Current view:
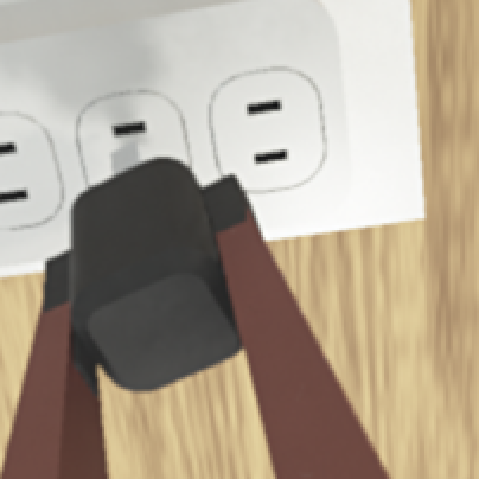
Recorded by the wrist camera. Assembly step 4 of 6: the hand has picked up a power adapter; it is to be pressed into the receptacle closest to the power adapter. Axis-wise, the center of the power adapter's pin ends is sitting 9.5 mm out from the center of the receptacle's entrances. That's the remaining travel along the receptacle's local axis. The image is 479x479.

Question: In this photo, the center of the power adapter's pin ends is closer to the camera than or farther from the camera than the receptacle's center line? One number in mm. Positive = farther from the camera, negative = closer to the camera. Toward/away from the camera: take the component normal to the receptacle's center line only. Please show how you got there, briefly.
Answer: Leading end at (138, 170), receptacle at (134, 153)
Gap along the axis ≈ 9.5 mm
Pushed straight in, it lands at (137, 149)
Its miss has a component of 3.2 px closer to the camera
Scale that way ≈ 3.84 px/mm
Offset = 3.2 / 3.84 = 0.8 mm
Final answer: -0.8

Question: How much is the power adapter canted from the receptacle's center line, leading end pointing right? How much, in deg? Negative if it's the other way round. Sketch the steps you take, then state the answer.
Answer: Leading end at (138, 170)
50 mm back along its center line: (161, 324)
If it were straight, that would be at (144, 327)
The difference has a component of 17.4 px right
At about 6.16 px/mm, that's 17.4 / 6.16 = 2.8 mm
Its back end leans asin(2.8 / 50) = 3° that way, so its leading end points left
Final answer: -3

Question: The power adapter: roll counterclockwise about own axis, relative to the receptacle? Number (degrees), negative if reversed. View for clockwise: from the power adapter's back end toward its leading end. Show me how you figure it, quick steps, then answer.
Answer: Across its leading end, its midline runs from (125, 177) to (151, 164)
Matched to the receptacle, that would run from (124, 173) to (152, 168)
So it's rolled about 17° counterclockwise
Final answer: 17

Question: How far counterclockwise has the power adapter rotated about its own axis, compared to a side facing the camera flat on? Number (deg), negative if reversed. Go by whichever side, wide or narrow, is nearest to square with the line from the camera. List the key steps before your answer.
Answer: Across its leading end, its midline runs from (125, 177) to (151, 164)
Square to the camera, that would run from (124, 173) to (152, 168)
So it's rolled about 20° counterclockwise
Final answer: 20

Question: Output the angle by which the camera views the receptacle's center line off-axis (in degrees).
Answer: 29°

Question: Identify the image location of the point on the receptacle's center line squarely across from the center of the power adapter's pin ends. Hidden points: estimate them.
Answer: (134, 174)
